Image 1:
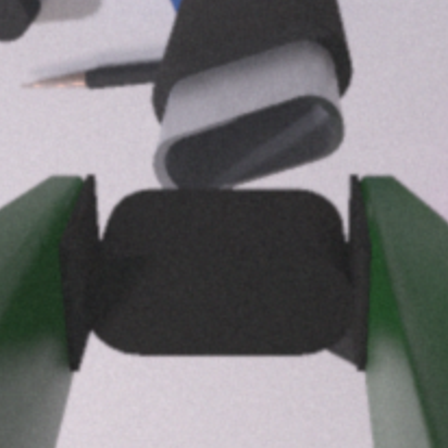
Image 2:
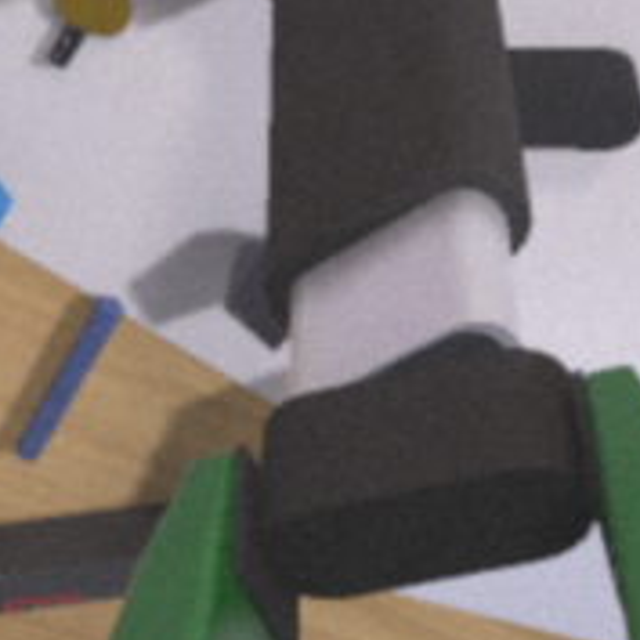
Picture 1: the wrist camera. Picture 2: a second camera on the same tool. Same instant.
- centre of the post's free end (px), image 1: (248, 148)
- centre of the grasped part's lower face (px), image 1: (225, 233)
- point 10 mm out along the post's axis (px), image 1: (246, 181)
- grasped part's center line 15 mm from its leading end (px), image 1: (219, 300)
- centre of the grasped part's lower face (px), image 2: (417, 416)
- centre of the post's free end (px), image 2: (403, 394)
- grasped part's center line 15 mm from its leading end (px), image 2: (424, 527)
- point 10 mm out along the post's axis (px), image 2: (407, 459)
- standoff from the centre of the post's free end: 11.2 mm
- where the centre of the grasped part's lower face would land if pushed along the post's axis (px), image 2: (412, 343)
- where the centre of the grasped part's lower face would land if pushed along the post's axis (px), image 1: (229, 192)

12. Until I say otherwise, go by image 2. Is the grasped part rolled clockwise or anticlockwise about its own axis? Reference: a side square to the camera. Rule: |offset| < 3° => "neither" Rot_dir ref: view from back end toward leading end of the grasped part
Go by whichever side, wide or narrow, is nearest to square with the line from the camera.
anticlockwise

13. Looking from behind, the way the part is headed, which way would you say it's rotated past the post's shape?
Clockwise.

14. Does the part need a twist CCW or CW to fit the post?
It needs a 19° twist CCW.

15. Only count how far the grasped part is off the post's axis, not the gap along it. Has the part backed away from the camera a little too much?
No

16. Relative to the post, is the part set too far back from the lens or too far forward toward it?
Too far forward toward the lens, 8.0 mm.

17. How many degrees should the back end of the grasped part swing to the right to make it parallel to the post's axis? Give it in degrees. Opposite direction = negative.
0
